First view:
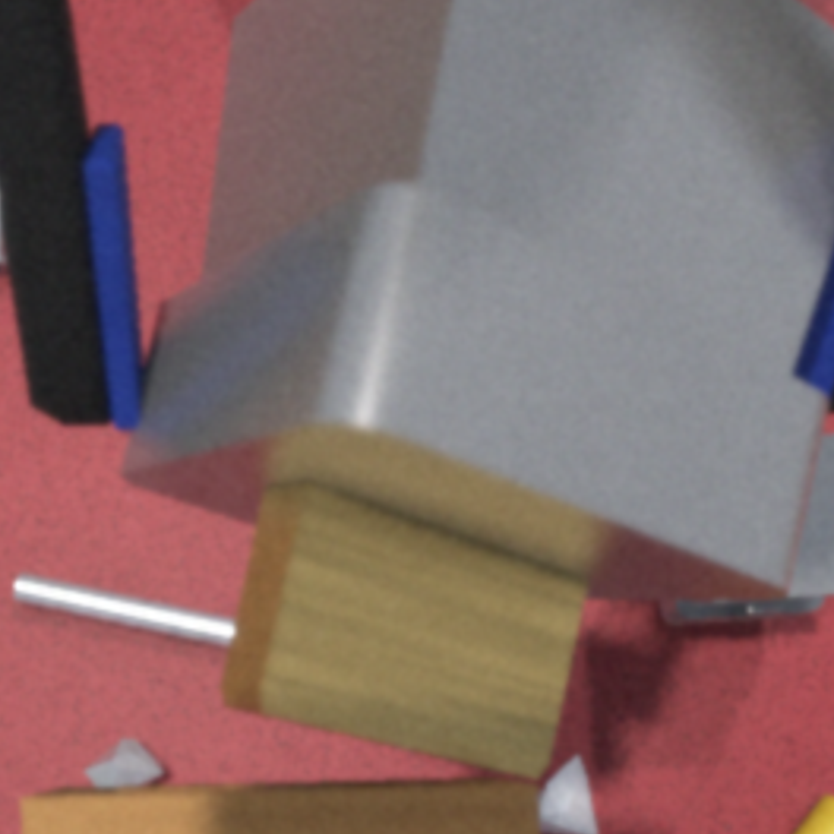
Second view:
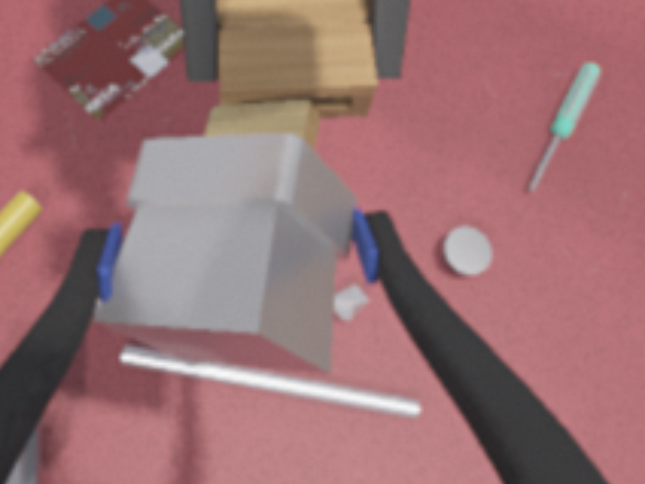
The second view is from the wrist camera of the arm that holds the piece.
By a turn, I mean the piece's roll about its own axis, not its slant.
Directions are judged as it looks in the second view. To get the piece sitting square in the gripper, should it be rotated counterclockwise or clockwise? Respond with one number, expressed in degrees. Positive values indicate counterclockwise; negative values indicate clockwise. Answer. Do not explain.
-28
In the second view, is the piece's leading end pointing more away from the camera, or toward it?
away
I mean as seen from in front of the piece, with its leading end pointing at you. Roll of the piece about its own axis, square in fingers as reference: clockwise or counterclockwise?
clockwise
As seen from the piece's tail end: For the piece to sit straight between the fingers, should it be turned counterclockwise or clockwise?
clockwise
